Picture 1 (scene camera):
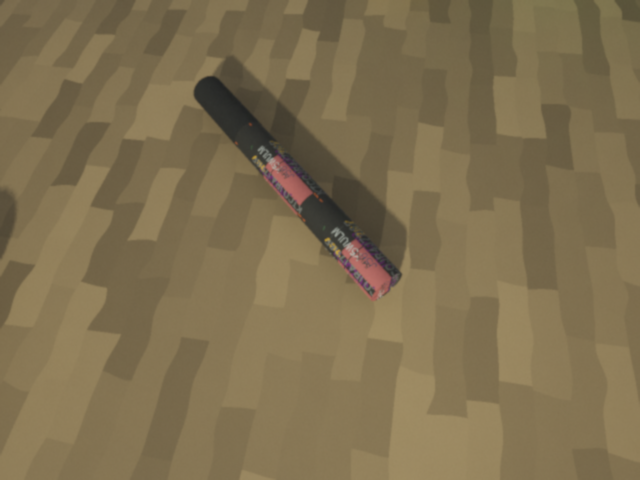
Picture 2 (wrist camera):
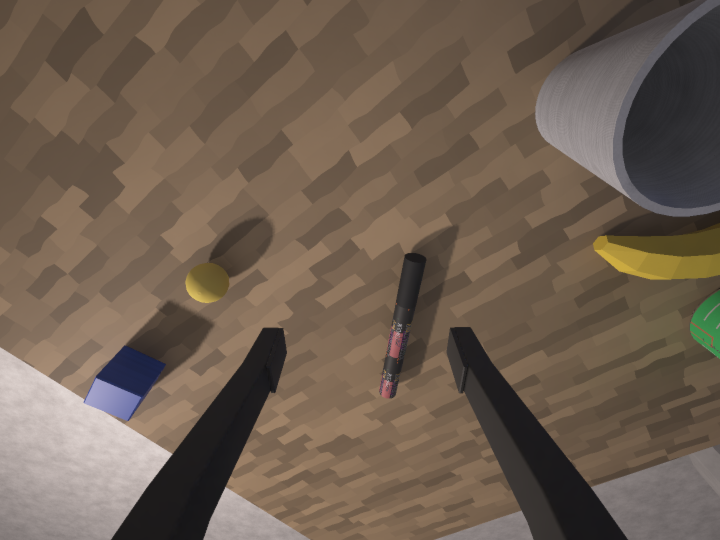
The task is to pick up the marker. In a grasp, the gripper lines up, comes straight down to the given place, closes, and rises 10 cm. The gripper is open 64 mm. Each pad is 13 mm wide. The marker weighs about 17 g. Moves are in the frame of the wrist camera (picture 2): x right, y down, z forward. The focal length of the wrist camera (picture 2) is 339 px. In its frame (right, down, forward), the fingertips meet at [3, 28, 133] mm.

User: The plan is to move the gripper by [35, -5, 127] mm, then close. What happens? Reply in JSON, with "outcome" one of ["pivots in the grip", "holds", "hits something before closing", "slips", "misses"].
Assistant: {"outcome": "slips"}

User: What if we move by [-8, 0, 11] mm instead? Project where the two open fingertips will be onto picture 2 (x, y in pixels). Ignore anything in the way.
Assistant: [271, 335] and [421, 334]

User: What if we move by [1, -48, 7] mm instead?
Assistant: [292, 221] and [447, 220]
